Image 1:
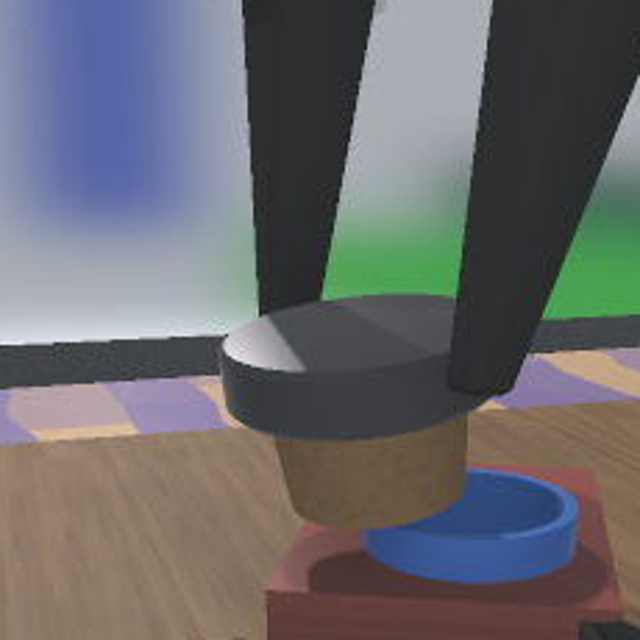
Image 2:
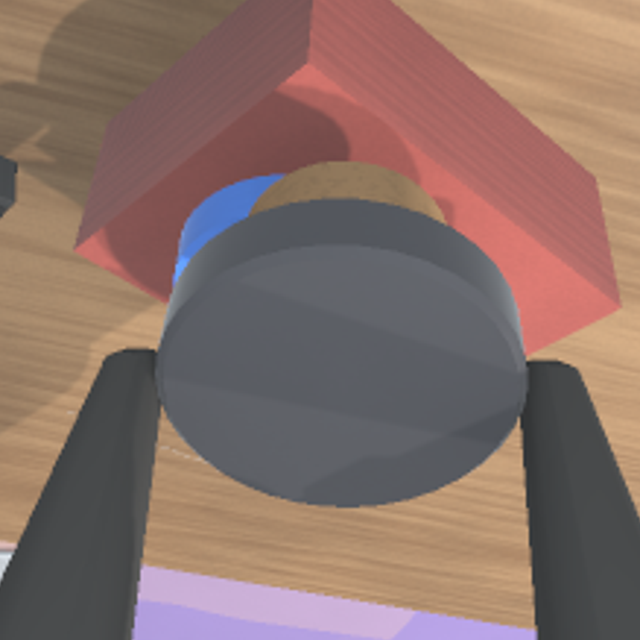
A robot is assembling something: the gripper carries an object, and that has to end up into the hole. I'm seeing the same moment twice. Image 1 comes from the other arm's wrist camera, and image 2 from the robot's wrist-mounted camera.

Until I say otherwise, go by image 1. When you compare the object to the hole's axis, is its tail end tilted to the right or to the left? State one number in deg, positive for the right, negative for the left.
-7
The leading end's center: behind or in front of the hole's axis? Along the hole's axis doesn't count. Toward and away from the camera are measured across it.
in front
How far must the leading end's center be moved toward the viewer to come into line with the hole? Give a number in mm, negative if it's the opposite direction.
-3
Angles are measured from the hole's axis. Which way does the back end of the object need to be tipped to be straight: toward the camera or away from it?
The back end needs to be tipped away from the camera.
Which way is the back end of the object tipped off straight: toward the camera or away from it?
The back end is tipped toward the camera.
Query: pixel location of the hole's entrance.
(471, 500)
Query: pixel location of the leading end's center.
(378, 489)
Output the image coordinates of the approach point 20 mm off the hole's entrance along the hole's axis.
(476, 375)
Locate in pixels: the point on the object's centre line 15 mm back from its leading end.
(368, 397)
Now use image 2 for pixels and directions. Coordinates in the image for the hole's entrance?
(294, 293)
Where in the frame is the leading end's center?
(345, 246)
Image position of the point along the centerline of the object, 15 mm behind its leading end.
(342, 327)
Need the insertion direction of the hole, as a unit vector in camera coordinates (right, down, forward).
[0.03, -0.72, 0.70]
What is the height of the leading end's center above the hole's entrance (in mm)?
2
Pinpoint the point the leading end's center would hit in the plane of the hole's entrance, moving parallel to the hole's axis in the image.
(346, 233)
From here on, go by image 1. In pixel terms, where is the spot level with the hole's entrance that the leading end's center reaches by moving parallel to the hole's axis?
(378, 503)
